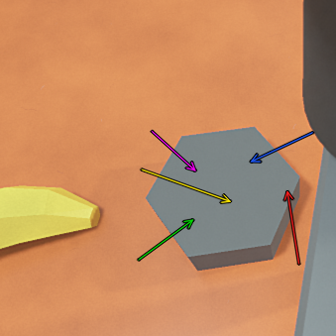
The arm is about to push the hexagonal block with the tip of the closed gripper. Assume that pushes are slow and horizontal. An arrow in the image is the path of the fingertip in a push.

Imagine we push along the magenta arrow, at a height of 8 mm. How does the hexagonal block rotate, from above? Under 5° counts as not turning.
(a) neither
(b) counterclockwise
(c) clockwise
a
